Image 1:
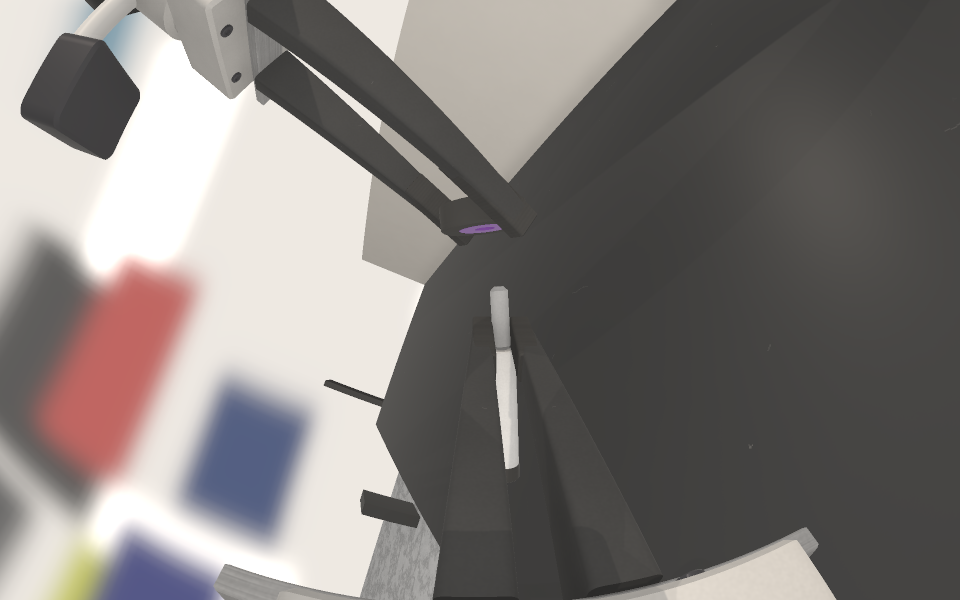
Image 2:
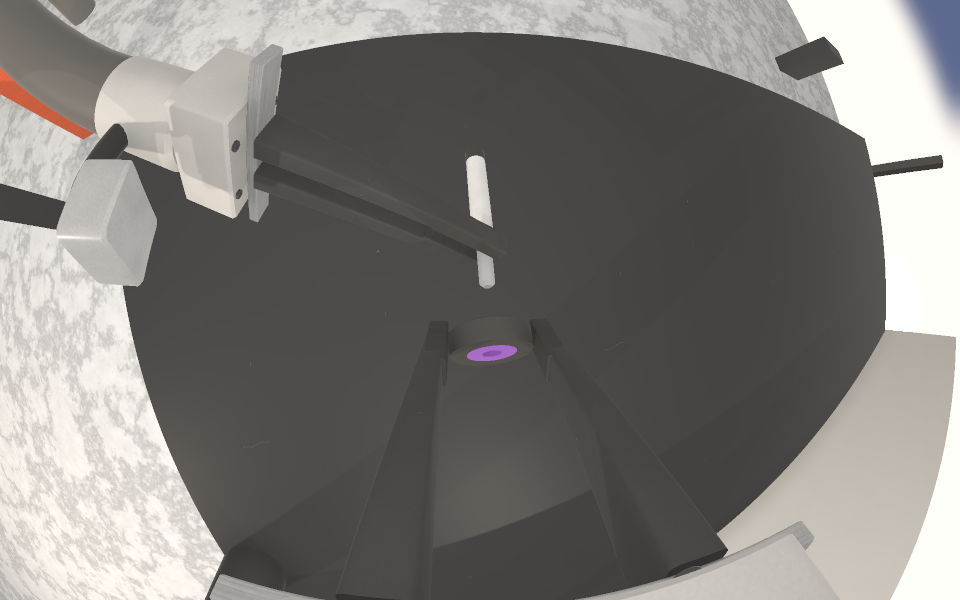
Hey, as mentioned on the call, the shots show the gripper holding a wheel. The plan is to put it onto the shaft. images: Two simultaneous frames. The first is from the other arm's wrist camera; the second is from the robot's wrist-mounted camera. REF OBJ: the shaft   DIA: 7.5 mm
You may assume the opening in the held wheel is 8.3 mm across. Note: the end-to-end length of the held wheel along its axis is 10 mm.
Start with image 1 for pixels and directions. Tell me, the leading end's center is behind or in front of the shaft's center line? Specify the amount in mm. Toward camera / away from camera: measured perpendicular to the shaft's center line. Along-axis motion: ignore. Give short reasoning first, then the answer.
Image 1: leading end at (484, 228), shaft at (498, 286)
Image 2: leading end at (489, 331), shaft at (487, 286)
Let g be the gap along the axis, d the offset away from image 1's camera, and s the offset to the right in image 1
s ≈ -4.1 mm
In image 1 it looks 23.7 mm out along the axis: 1.0 g + 0.03 d = 23.7
In image 2 it looks -1.1 mm across the axis (right is positive): 0.81 d - 0.58 s = -1.1
Solving: g = 23.8 mm, d = -4.3 mm
Answer: in front, 4.3 mm
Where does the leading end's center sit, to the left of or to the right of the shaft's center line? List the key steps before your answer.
Leading end at (484, 228), shaft at (498, 286)
Gap along the axis ≈ 23.9 mm
Pushed straight on, it lands at (488, 287)
Its miss has a component of 10.0 px to the left
Scale that way ≈ 2.43 px/mm
Offset = 10.0 / 2.43 = 4.1 mm
Answer: left
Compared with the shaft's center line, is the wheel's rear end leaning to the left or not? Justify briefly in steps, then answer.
Leading end at (484, 228)
10 mm back along its center line: (482, 205)
If it were straight, that would be at (483, 204)
The difference has a component of 1.3 px to the left
At about 2.45 px/mm, that's 1.3 / 2.45 = 0.5 mm
Its rear end leans asin(0.5 / 10) = 3° that way, so its leading end points to the right
Answer: yes
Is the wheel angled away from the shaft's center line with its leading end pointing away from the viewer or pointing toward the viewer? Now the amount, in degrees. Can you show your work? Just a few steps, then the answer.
Leading end at (484, 228)
10 mm back along its center line: (482, 205)
If it were straight, that would be at (483, 204)
The difference has a component of 0.1 px away from the viewer
At about 0.48 px/mm, that's 0.1 / 0.48 = 0.2 mm
Its rear end leans asin(0.2 / 10) = 1° that way, so its leading end points toward the viewer
Answer: toward, 1°
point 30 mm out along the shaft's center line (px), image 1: (494, 215)
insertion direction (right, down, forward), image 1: [0.06, 1.00, 0.07]
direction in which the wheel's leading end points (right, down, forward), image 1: [0.11, 0.99, 0.05]
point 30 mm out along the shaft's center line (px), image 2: (493, 348)
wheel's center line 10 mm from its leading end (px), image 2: (492, 353)
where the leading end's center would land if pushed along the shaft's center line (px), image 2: (484, 281)
